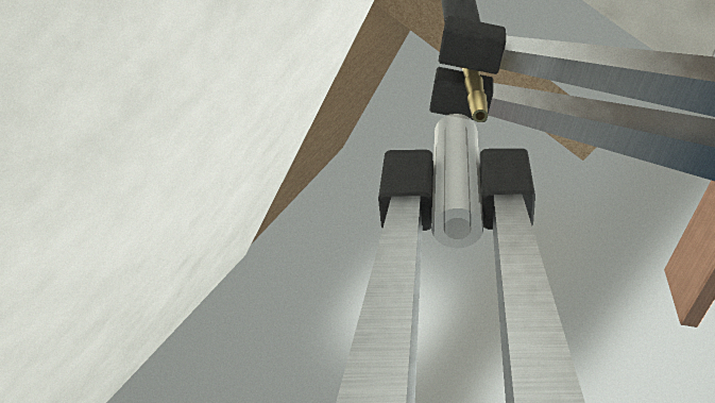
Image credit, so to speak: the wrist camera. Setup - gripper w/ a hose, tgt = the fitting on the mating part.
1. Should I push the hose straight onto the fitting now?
Not yet. Tilt the hose's rear end 3.4 degrees to the right and 4.2 degrees away from the viewer, pivoting on its leading end. Move the hose 5.6 mm to the right and 1.7 mm away from the viewer. Then slide it straight on.
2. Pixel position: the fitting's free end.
(480, 115)
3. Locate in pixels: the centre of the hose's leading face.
(456, 131)
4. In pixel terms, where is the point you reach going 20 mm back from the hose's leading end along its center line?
(456, 188)
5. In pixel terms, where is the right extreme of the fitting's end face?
(487, 114)
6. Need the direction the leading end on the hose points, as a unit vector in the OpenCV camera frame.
[-0.02, -0.61, 0.79]
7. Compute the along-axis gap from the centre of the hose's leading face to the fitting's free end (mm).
6.8
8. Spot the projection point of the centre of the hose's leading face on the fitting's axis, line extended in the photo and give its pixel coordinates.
(483, 133)
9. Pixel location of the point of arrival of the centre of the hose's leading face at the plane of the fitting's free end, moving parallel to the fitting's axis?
(453, 113)
